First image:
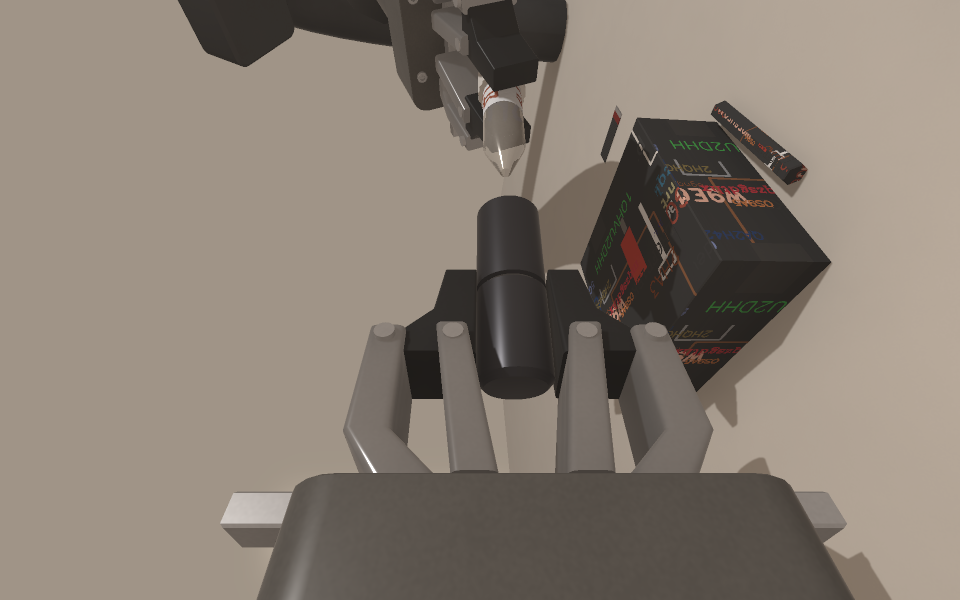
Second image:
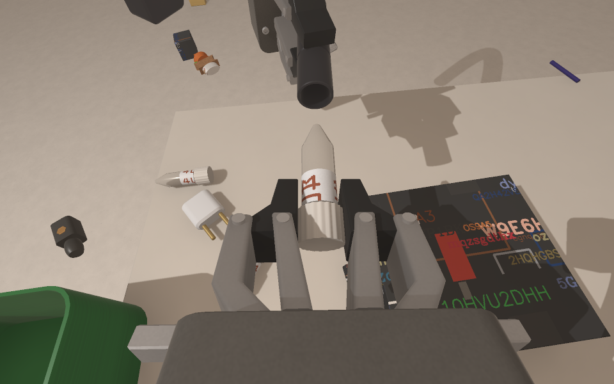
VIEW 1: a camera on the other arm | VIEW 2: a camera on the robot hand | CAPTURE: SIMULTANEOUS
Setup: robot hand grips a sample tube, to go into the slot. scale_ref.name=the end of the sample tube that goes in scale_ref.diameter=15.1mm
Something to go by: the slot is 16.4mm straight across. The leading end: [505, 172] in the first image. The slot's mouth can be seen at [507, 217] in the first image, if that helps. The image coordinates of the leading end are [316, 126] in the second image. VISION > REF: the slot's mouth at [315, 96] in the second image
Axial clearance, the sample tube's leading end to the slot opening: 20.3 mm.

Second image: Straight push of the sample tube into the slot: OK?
Yes. It's lined up and straight, so guide it straight in.
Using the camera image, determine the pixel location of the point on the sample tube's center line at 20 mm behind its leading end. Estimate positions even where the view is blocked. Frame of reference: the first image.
[503, 135]
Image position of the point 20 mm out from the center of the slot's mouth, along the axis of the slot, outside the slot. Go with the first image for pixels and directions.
[505, 173]
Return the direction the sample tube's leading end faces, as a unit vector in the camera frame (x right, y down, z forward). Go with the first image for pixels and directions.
[0.00, 0.84, -0.53]
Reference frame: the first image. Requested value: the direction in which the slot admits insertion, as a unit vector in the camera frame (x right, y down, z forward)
[0.00, 0.84, -0.53]
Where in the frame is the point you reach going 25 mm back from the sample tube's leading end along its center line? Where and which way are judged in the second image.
[318, 169]
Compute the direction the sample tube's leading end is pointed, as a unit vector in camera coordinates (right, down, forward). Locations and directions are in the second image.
[-0.01, -0.89, 0.46]
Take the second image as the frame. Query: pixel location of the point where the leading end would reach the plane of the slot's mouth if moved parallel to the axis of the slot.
[315, 96]
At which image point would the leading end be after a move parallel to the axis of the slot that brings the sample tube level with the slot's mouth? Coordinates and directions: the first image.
[507, 217]
